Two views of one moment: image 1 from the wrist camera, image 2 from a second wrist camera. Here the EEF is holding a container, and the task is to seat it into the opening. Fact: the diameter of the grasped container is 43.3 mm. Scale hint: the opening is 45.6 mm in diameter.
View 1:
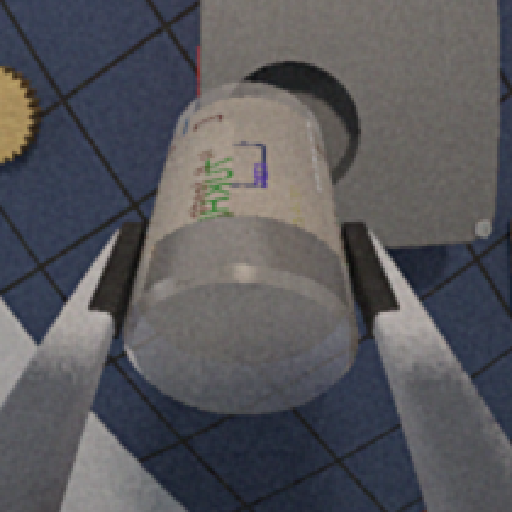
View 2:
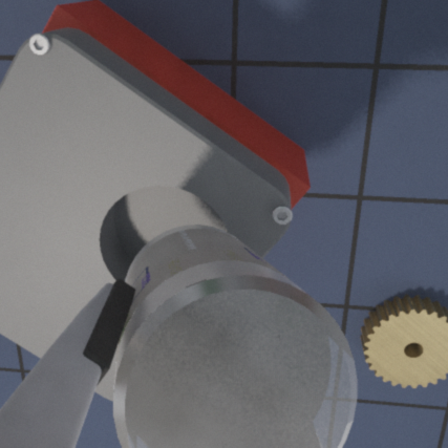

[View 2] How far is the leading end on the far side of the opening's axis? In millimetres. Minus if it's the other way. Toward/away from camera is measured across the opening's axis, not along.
+2
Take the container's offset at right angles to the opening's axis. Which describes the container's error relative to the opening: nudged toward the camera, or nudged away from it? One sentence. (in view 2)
It's nudged away from the camera.
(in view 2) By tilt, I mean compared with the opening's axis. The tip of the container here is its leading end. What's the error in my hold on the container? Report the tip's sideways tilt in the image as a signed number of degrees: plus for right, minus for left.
-8°
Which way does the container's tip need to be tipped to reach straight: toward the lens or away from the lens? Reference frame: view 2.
Toward the lens, by 22°.
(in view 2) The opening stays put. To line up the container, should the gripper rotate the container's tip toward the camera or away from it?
Rotate the tip 22° toward the camera.
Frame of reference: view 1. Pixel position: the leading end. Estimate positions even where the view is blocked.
(247, 147)
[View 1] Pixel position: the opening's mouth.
(290, 132)
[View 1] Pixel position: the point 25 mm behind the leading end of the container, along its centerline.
(246, 197)
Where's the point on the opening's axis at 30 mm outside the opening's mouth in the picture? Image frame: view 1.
(298, 143)
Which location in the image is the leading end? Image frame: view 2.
(193, 292)
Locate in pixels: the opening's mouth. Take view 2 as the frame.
(164, 248)
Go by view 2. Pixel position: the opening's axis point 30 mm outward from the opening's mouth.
(144, 296)
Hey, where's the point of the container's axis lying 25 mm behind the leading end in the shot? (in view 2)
(203, 316)
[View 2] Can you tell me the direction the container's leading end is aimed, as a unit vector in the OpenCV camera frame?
[-0.13, -0.07, 0.99]
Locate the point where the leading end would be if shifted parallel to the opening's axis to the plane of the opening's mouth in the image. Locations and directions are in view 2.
(201, 264)
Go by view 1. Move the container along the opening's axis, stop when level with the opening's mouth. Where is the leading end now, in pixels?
(247, 140)
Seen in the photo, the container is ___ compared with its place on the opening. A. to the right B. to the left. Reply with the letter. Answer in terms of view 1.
B
